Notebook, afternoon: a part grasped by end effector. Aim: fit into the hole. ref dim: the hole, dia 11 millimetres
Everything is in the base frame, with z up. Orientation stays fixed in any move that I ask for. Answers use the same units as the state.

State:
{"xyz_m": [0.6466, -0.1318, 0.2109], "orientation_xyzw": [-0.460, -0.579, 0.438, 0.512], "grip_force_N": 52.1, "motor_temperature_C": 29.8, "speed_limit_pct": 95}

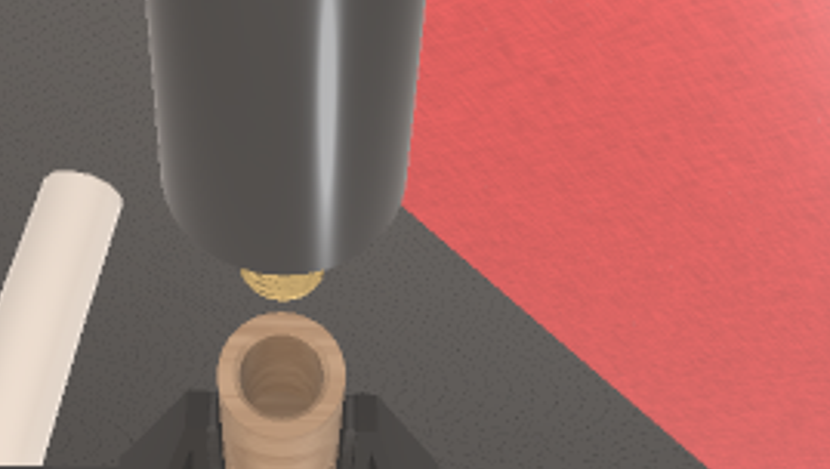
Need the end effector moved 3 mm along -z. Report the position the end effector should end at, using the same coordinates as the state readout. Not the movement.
[0.6466, -0.1318, 0.2079]
